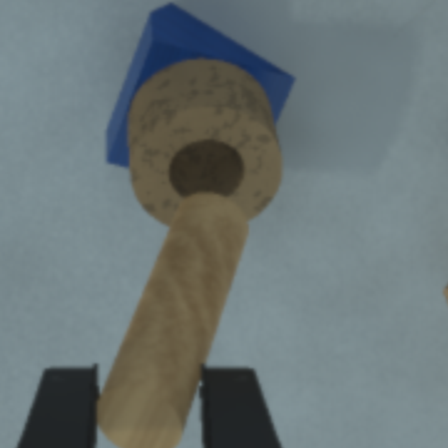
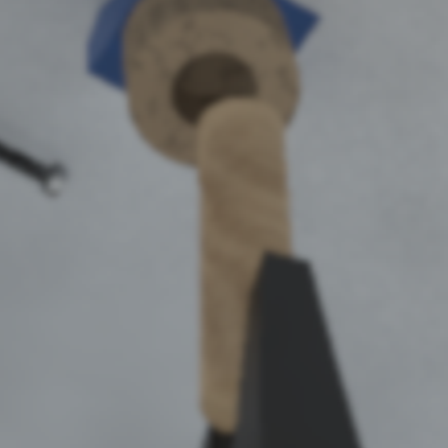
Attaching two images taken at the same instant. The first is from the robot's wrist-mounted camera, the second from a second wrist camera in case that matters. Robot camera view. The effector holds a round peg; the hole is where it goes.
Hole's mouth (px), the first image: (206, 171)
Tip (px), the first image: (211, 223)
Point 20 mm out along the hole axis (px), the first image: (217, 249)
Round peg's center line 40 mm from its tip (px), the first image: (144, 404)
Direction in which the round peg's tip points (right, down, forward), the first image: [0.27, -0.40, 0.88]
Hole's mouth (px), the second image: (214, 91)
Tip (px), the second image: (241, 129)
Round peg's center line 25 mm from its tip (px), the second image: (246, 276)
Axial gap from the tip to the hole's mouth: 10.1 mm
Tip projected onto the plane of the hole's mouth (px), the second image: (233, 94)
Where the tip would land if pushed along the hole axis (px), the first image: (206, 186)
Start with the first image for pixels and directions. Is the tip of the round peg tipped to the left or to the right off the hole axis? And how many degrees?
Right, 18°
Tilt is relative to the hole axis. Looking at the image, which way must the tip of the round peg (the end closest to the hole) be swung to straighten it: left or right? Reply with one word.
left
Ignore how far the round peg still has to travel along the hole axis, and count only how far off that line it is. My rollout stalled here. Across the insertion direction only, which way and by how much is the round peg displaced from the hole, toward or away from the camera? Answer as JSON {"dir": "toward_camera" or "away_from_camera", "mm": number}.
{"dir": "away_from_camera", "mm": 2.9}
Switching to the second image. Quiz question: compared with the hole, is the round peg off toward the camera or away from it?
Away from it
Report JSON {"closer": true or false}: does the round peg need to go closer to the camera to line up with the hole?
{"closer": true}
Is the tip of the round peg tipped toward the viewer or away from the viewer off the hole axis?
Toward
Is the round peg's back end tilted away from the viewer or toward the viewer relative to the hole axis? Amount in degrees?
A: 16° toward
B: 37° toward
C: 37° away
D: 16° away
D
